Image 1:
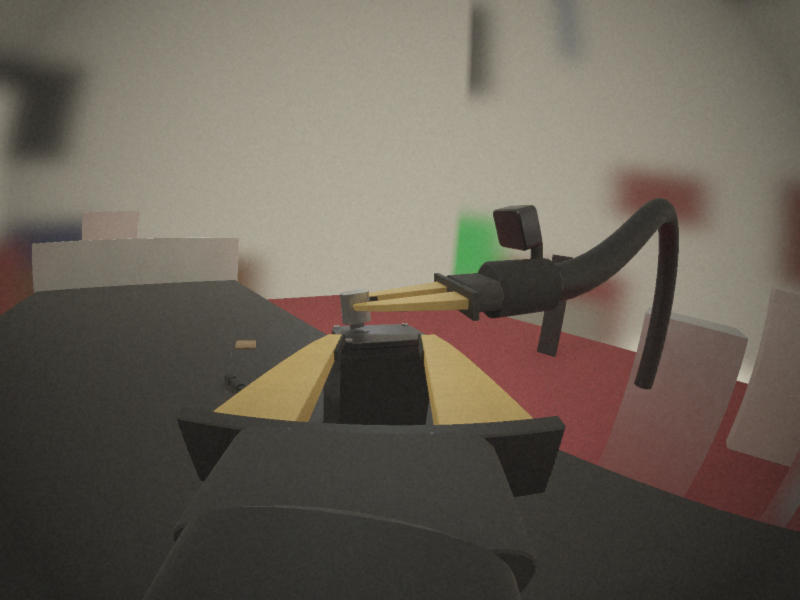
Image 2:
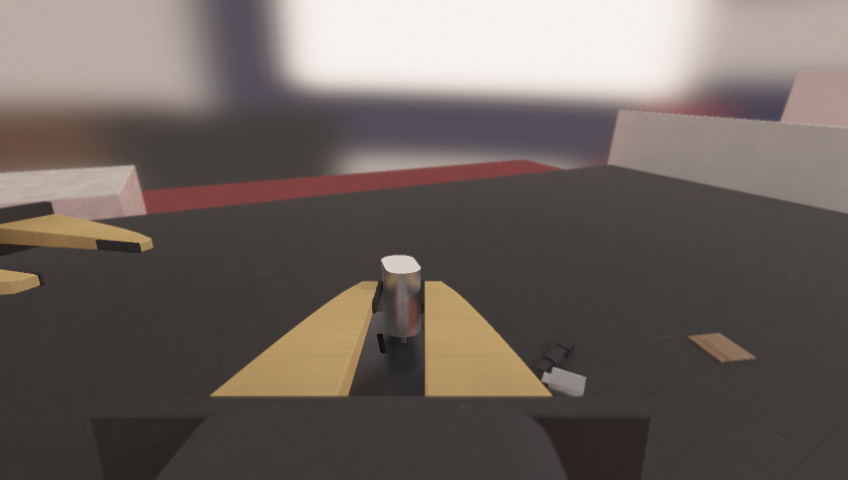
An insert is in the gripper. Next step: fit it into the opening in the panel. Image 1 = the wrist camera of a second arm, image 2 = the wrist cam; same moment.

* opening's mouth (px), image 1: (362, 331)
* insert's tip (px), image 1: (357, 327)
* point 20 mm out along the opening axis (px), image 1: (363, 309)
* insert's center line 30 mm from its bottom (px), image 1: (354, 295)
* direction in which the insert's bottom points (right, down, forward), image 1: [0.05, 0.97, 0.25]
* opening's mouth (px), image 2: (381, 342)
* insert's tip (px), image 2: (401, 336)
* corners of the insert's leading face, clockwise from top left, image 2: (396, 329), (401, 329), (406, 342), (401, 343)
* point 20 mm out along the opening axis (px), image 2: (381, 302)
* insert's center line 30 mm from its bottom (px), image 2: (400, 271)
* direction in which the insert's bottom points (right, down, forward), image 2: [0.00, 0.97, 0.23]
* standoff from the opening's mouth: 1.1 mm
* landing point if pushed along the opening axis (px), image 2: (401, 338)
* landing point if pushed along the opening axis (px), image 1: (357, 329)
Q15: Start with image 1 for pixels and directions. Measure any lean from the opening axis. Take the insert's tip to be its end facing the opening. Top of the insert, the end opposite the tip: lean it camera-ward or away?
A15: Away
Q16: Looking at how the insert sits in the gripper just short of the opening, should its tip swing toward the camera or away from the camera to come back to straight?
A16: Its tip should swing 3° toward the camera.
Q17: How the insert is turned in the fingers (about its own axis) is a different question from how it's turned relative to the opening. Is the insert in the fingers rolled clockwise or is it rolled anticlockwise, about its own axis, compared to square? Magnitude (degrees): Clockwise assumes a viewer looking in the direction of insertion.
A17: anticlockwise, 13°
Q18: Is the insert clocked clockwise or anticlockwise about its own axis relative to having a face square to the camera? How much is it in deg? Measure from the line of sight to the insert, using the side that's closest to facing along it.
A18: Hard to tell from this view: somewhere between 12° anticlockwise and 43° anticlockwise. A closer look or another angle would help.
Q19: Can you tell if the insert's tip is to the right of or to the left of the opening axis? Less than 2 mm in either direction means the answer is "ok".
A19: left
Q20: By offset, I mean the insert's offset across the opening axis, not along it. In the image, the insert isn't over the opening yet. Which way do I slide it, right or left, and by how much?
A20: Right, 4.6 mm
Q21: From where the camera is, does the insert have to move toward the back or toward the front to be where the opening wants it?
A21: front
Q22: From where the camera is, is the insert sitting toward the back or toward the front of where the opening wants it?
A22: back
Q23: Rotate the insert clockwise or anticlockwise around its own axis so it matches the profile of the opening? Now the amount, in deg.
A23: 0°
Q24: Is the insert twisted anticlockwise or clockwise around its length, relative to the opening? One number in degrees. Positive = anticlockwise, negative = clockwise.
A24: 0
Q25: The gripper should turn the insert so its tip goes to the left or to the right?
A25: So the tip goes to the left.
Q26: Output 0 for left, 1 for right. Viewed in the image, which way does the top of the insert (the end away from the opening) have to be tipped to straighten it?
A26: 1
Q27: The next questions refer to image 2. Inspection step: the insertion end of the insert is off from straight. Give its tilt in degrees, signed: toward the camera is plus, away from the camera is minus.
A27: 9°
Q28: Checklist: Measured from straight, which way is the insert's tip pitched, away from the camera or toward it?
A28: The tip is pitched 9° toward the camera.
